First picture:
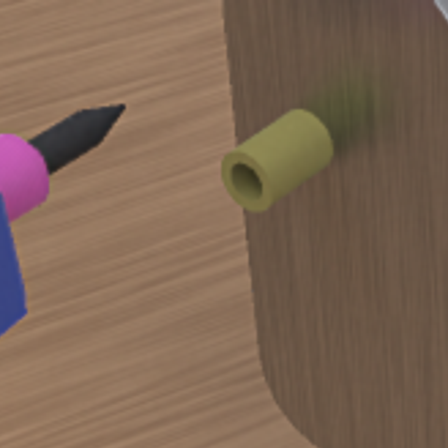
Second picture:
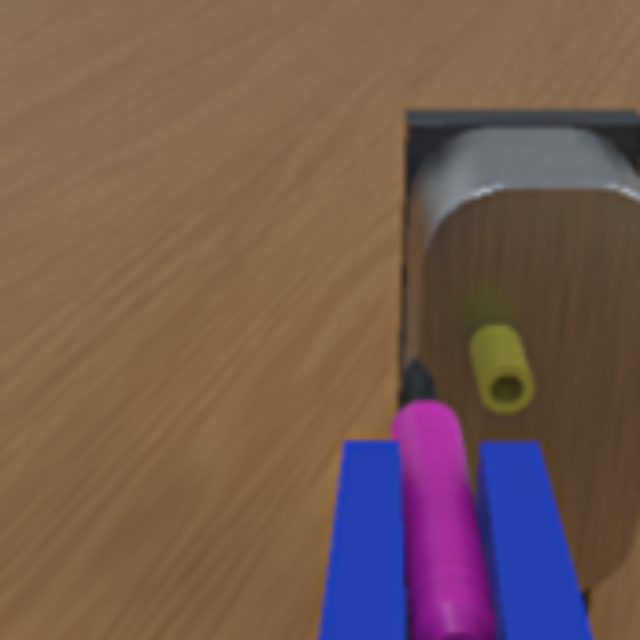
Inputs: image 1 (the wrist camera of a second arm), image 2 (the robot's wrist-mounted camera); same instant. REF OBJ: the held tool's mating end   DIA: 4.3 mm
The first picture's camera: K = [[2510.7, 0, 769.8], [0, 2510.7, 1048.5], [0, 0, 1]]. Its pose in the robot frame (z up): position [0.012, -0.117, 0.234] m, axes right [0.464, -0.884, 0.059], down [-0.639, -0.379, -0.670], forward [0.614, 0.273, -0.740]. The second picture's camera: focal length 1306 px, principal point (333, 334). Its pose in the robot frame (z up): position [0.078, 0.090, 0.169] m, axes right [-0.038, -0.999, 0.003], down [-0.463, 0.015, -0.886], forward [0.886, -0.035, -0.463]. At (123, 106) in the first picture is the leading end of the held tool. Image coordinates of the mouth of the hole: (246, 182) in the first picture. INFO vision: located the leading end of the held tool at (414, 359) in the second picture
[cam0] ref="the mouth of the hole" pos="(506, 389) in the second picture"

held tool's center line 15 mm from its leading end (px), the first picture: (38, 158)
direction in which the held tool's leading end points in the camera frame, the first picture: [0.48, -0.62, 0.61]
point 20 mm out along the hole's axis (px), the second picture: (528, 470)
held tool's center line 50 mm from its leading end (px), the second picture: (449, 599)
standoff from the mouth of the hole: 4.6 mm
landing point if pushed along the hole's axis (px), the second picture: (411, 342)
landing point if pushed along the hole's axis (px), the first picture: (148, 91)

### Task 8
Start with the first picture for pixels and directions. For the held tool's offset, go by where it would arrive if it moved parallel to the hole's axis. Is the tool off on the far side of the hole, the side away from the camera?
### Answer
Yes

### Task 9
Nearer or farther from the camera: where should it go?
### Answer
nearer

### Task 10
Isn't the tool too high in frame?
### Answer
Yes

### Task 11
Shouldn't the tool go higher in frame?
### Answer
No
